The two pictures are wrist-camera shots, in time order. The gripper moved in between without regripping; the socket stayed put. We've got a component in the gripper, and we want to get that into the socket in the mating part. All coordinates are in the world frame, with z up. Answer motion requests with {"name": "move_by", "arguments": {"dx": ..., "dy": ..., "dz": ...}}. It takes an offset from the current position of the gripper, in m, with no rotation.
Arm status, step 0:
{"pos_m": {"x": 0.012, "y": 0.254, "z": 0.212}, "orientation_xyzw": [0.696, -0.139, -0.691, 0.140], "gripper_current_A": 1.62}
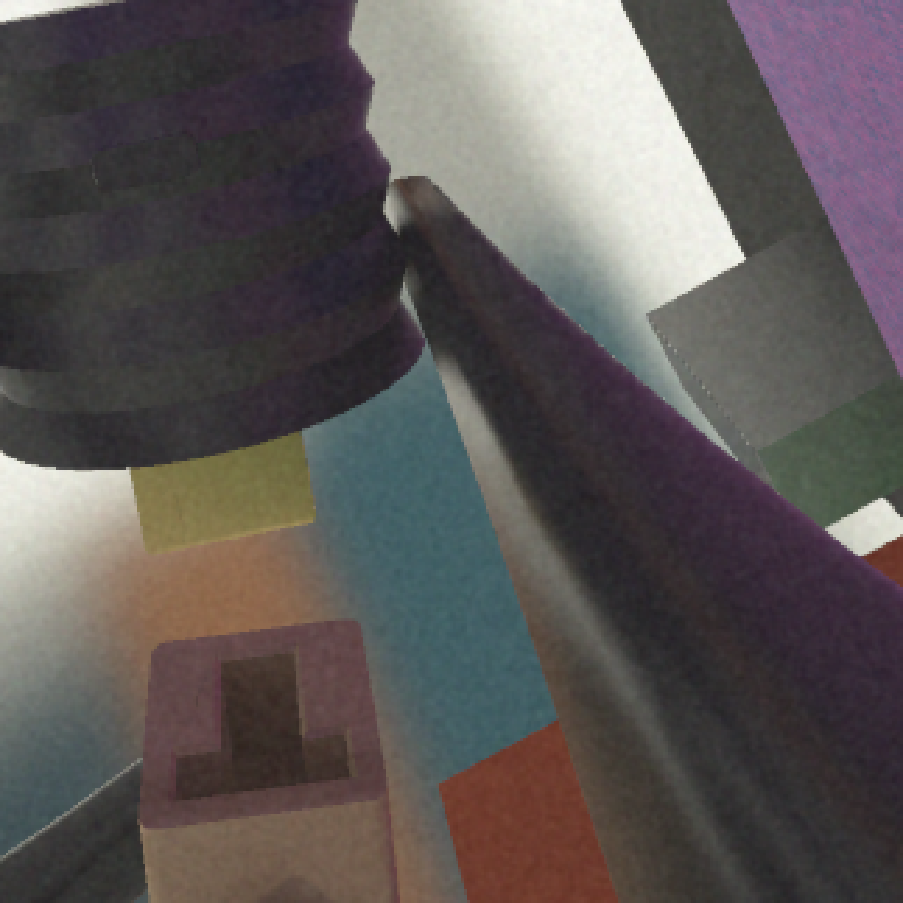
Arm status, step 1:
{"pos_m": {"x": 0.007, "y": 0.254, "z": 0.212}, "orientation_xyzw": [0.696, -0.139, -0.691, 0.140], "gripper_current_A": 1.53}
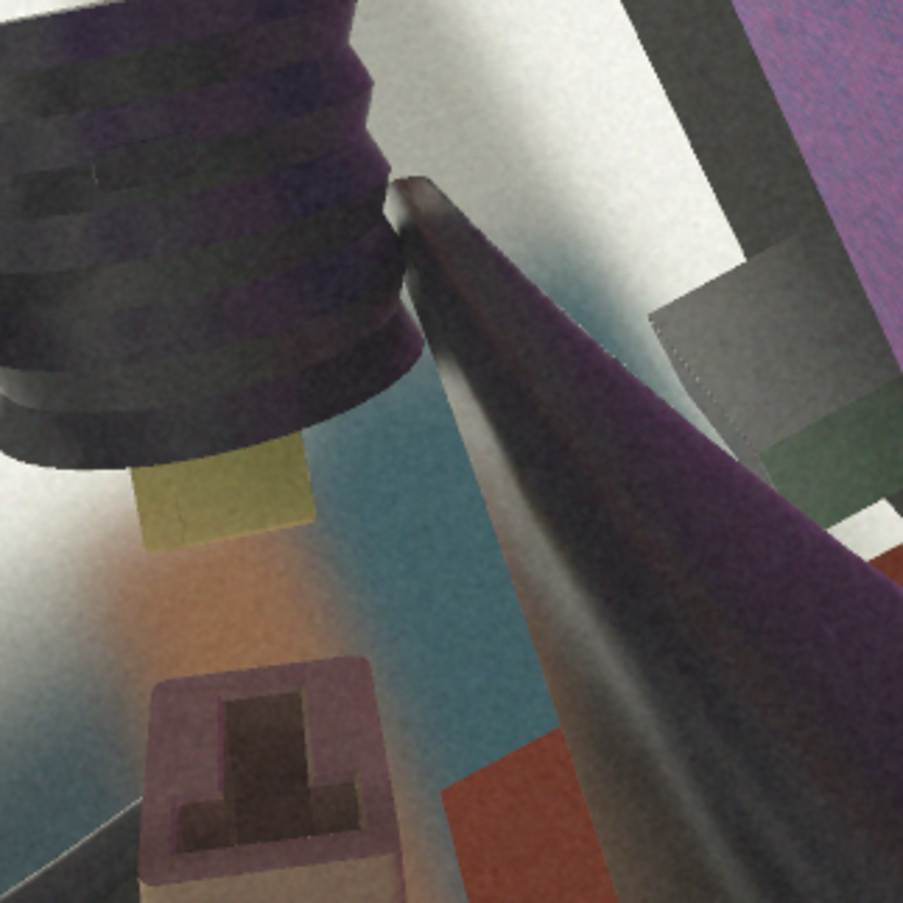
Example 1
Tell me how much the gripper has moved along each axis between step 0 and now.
{"x": -0.005, "y": 0.000, "z": 0.000}
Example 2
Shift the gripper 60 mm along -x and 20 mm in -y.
{"name": "move_by", "arguments": {"dx": -0.060, "dy": -0.020, "dz": 0.000}}
